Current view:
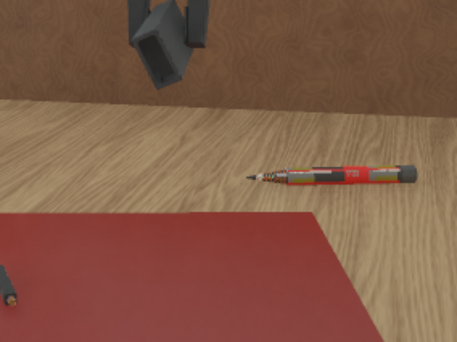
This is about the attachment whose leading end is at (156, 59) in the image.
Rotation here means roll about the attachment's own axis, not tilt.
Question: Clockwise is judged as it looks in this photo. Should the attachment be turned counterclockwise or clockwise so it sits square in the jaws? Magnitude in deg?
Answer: clockwise, 24°
